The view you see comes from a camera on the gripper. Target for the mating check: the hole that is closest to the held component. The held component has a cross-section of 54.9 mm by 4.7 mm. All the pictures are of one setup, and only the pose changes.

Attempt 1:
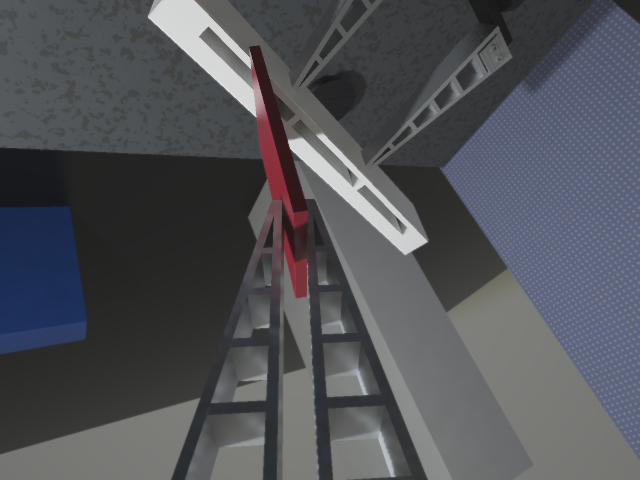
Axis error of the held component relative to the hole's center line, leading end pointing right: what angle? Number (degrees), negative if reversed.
-6.3

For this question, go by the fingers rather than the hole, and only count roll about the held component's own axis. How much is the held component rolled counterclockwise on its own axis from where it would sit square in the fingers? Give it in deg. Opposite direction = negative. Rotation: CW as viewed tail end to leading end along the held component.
-1.3

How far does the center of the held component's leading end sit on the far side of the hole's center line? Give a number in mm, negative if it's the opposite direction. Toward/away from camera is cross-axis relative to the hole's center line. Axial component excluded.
9.0

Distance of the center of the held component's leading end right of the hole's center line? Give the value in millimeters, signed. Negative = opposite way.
3.2
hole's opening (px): (251, 78)
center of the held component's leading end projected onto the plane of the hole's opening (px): (259, 96)
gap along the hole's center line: 4.2 mm

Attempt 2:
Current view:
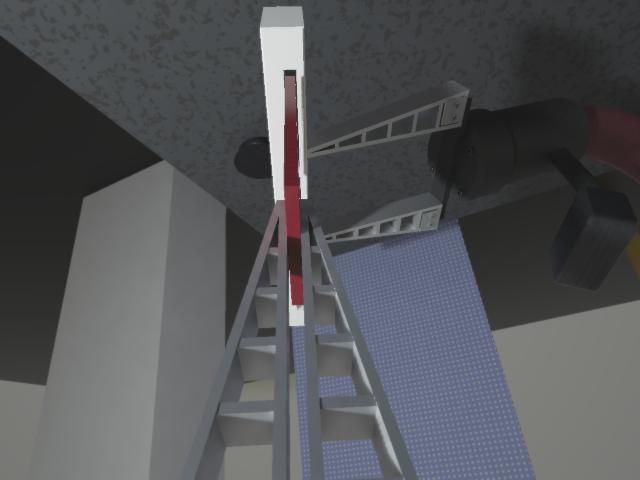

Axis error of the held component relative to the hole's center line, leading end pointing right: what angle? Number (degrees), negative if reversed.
0.0

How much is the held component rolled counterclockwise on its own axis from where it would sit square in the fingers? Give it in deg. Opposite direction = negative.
0.0

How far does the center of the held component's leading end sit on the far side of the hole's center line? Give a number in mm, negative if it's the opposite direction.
0.0

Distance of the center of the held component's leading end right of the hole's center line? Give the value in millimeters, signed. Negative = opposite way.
0.0
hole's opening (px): (292, 125)
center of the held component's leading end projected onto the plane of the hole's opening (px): (292, 125)
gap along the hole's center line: 6.2 mm
